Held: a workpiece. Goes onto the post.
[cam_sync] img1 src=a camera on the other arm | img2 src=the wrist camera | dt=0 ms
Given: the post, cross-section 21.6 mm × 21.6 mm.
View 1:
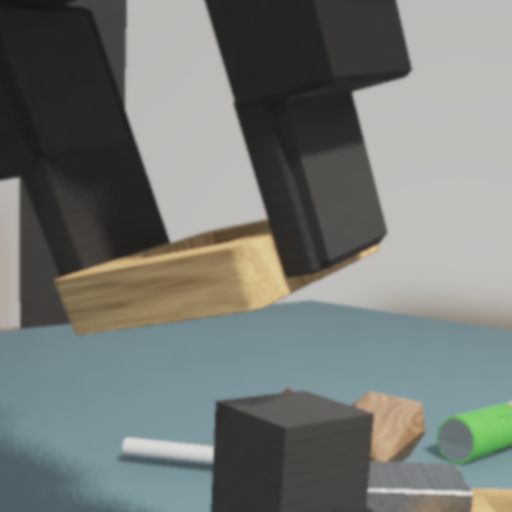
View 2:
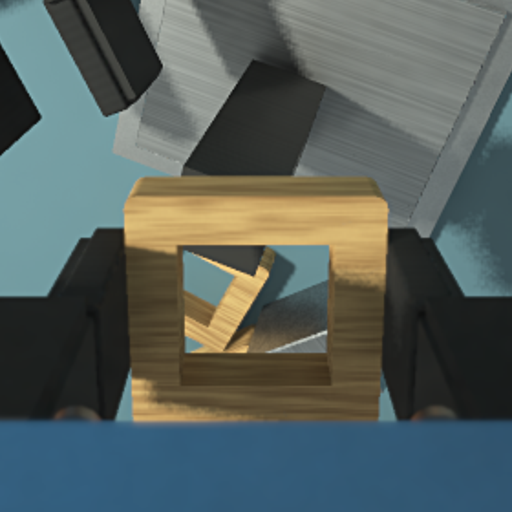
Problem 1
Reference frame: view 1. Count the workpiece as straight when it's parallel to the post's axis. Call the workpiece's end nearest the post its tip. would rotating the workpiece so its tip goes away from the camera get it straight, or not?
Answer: no
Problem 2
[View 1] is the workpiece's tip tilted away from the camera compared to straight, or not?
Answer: yes
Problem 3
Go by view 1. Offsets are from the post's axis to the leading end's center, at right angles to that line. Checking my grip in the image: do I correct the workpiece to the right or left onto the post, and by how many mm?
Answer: Right, 12.3 mm
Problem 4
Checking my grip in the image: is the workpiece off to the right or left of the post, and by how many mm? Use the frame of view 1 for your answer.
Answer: Left, 12.3 mm
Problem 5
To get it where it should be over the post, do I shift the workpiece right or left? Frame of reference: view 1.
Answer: right
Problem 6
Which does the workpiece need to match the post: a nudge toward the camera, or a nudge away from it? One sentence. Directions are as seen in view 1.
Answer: It needs a nudge toward the camera.
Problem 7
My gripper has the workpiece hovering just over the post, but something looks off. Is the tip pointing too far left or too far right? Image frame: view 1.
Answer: Too far right.
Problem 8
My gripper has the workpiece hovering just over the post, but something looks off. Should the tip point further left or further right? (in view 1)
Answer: Further left.
